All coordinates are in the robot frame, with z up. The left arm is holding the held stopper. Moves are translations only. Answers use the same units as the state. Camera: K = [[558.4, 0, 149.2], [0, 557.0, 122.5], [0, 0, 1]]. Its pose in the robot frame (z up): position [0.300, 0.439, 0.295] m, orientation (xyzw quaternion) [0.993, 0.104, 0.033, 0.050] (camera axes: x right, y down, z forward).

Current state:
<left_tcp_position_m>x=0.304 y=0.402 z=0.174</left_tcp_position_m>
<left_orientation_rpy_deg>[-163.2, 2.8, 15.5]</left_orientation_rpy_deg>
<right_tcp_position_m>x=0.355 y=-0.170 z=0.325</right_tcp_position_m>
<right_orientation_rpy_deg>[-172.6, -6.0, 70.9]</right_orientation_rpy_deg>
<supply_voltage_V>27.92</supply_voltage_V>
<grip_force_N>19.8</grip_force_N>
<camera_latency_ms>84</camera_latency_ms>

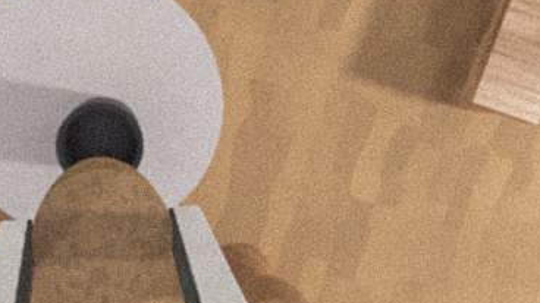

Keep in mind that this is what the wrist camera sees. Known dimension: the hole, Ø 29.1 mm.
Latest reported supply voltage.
27.92 V
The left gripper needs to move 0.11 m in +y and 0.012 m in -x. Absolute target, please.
x=0.292 y=0.512 z=0.174
